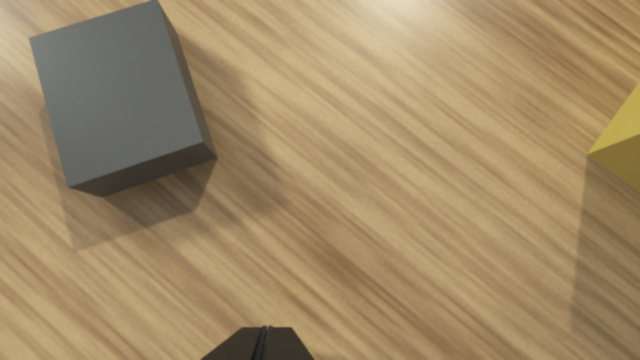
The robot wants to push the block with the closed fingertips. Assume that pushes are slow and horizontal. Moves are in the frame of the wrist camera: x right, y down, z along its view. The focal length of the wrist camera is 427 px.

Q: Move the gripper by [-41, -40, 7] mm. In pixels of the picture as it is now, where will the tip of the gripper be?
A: [104, 166]

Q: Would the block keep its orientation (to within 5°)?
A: No

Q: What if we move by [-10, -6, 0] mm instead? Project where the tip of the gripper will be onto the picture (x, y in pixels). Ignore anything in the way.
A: [224, 313]

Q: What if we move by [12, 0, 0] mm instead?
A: [318, 339]

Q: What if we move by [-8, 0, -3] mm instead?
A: [232, 343]
